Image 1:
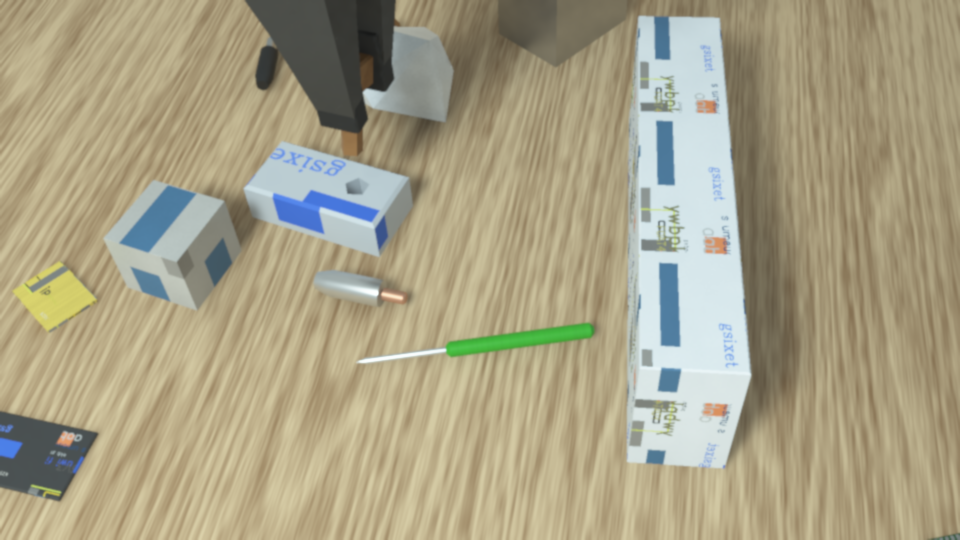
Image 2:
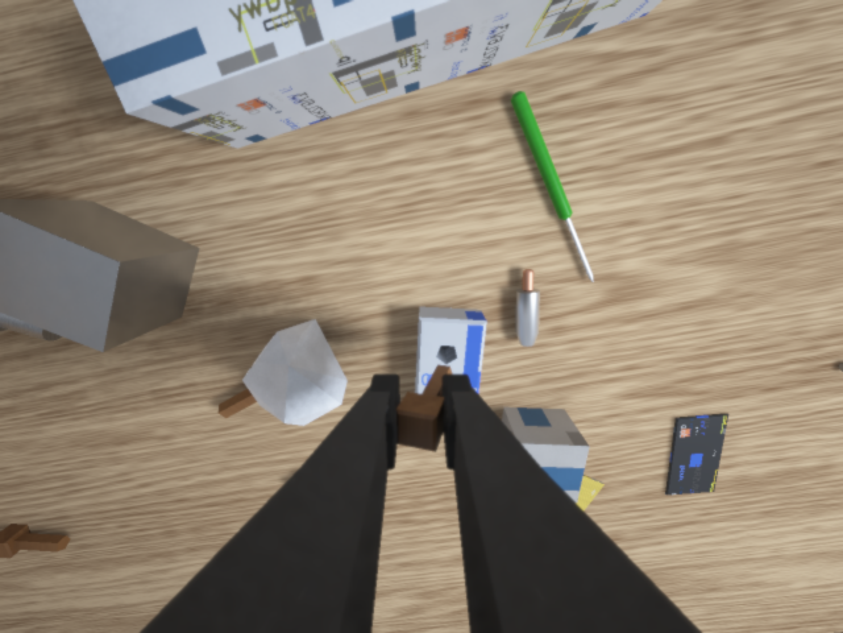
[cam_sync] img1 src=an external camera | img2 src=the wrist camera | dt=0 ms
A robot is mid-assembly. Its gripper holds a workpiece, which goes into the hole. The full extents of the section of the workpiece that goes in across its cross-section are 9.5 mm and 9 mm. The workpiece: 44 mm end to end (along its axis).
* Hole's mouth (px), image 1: [356, 186]
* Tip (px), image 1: [351, 151]
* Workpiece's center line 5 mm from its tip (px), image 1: [351, 141]
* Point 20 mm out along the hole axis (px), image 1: [350, 154]
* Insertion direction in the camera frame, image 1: [0.04, 0.64, 0.77]
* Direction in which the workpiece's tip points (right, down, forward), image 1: [-0.06, 0.80, 0.59]
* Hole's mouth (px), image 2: [447, 354]
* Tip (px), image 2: [443, 373]
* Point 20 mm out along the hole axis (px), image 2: [449, 372]
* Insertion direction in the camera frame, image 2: [0.02, -0.30, 0.95]
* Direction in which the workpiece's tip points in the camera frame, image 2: [0.28, -0.28, 0.92]
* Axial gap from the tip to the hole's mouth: 19.3 mm
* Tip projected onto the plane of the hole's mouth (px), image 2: [441, 355]
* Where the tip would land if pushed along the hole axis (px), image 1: [357, 182]
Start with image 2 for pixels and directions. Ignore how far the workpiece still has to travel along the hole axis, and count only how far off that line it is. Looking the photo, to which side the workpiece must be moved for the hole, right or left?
Right
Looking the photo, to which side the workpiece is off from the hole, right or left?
Left
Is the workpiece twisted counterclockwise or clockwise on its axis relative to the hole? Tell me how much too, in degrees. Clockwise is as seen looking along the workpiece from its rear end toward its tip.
2.7 degrees counterclockwise
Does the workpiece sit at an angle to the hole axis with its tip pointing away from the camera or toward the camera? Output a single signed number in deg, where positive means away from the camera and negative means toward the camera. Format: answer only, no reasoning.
2.5
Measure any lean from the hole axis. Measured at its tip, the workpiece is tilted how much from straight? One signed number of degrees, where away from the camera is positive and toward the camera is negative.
+2.5°
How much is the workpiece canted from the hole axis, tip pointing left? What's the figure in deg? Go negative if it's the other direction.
-14.9
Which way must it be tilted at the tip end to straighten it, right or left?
left
